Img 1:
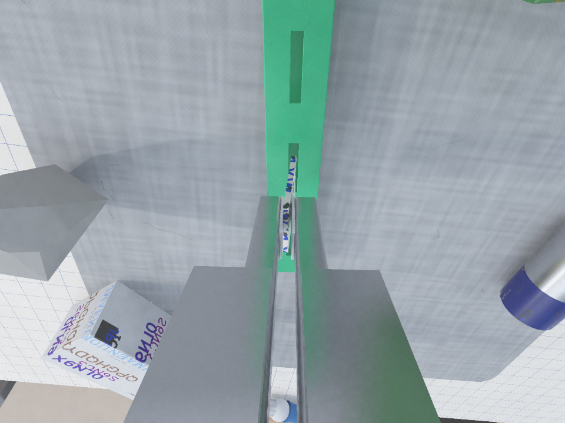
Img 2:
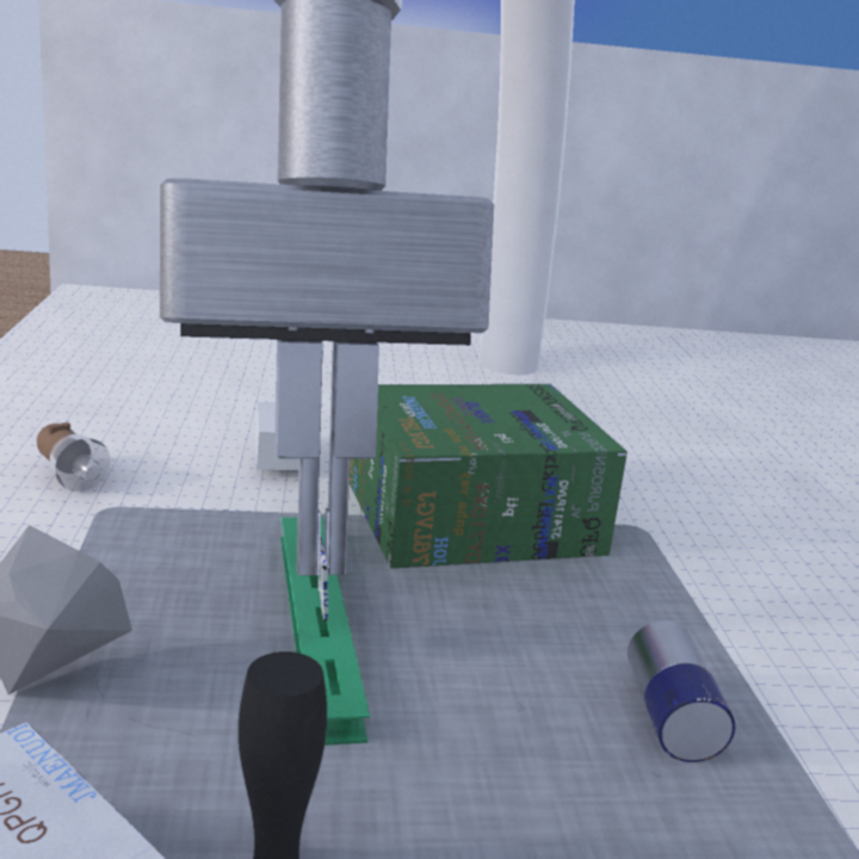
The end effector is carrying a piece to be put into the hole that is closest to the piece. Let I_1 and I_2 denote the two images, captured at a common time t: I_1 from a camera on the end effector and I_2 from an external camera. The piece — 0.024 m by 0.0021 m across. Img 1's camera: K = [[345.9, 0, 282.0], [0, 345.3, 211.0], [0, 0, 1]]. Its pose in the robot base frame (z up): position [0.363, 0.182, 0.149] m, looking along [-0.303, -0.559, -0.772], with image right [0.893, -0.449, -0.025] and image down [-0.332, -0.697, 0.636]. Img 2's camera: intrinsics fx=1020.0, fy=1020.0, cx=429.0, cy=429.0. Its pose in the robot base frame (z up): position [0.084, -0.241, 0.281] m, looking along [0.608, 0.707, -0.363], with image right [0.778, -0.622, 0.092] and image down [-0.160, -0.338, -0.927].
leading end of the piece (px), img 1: (293, 178)
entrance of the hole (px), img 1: (293, 169)
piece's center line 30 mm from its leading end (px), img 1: (286, 228)
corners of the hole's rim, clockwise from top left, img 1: (288, 143), (299, 143), (297, 192), (287, 192)
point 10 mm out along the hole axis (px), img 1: (293, 181)
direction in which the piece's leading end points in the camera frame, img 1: [0.11, -0.70, 0.71]
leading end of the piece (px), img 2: (323, 605)
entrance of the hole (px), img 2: (322, 621)
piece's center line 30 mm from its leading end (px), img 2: (322, 553)
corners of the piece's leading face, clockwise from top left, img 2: (318, 591), (323, 590), (328, 621), (323, 621)
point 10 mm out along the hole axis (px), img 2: (323, 603)
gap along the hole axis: 0.008 m
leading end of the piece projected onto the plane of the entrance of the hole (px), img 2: (322, 620)
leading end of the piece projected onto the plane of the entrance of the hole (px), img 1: (293, 168)
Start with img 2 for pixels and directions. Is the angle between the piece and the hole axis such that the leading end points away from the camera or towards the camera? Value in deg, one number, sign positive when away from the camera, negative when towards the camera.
6
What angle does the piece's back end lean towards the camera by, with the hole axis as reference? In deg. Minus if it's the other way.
6
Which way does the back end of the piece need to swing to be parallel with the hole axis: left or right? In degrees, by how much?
right, 4°
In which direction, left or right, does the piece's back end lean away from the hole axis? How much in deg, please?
left, 4°
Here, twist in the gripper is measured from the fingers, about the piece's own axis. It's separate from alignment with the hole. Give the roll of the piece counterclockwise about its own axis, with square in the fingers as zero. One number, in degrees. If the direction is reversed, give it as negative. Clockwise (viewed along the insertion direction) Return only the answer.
0
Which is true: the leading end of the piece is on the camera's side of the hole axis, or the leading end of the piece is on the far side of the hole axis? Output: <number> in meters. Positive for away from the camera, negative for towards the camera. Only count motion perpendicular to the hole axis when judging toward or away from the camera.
0.001
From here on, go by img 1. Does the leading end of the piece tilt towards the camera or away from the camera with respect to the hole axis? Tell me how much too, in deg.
towards, 5°
